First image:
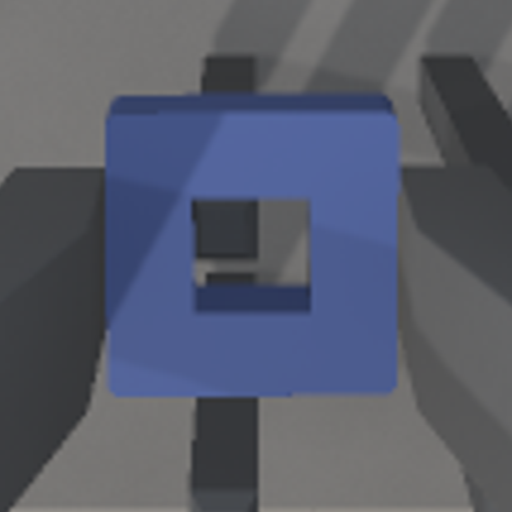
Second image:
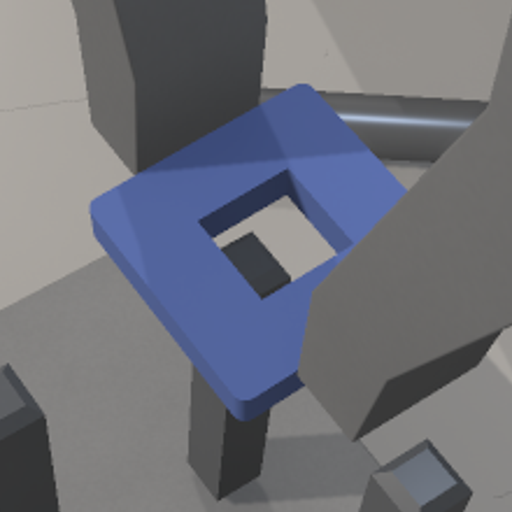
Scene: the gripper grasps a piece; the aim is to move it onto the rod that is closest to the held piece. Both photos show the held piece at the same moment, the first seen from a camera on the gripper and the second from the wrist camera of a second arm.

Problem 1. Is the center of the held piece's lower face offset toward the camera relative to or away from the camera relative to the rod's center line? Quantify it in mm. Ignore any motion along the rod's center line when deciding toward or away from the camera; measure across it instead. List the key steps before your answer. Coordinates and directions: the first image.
The first image: leading end at [251, 230], rod at [222, 231]
The second image: leading end at [274, 258], rod at [244, 261]
Let g be the gap along the axis, d the offset away from the first image's camera, and s the offset to the right in the first image
s ≈ 3.1 mm
In the first image it looks -0.3 mm out along the axis: 0.4 g + 0.92 d - 0.02 s = -0.3
In the second image it looks 0.7 mm out along the axis: 0.58 g - 0.51 d - 0.64 s = 0.7
Solving: g = 3.2 mm, d = -1.6 mm
So: Toward, 1.6 mm
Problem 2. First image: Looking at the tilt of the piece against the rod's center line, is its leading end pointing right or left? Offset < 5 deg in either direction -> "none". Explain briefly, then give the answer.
Leading end at [251, 230]
10 mm back along its center line: [252, 281]
If it were straight, that would be at [251, 274]
The difference has a component of 1.1 px right
At about 10.17 px/mm, that's 1.1 / 10.17 = 0.1 mm
Its back end leans asin(0.1 / 10) = 1° that way, so its leading end points left
So: none
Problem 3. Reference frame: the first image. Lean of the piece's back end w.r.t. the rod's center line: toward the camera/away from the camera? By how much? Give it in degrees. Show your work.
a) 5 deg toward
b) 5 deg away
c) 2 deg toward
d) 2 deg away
Leading end at [251, 230]
10 mm back along its center line: [252, 281]
If it were straight, that would be at [251, 274]
The difference has a component of 7.8 px away from the camera
At about 10.24 px/mm, that's 7.8 / 10.24 = 0.8 mm
Its back end leans asin(0.8 / 10) = 5° that way, so its leading end points toward the camera
So: b
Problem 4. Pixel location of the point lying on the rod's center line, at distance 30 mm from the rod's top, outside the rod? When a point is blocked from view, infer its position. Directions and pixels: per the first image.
[214, 384]
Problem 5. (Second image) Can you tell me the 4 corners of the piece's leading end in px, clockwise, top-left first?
[88, 230], [303, 107], [464, 286], [241, 427]
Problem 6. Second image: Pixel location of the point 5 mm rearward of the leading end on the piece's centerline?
[275, 233]
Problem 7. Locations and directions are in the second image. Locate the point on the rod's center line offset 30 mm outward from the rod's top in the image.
[263, 77]
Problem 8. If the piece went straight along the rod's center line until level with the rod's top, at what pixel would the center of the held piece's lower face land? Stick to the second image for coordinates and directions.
[272, 275]
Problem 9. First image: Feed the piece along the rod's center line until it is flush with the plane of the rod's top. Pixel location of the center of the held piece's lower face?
[251, 217]
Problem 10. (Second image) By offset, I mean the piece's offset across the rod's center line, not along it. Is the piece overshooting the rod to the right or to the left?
right
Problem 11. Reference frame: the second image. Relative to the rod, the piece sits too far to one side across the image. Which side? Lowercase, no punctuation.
right
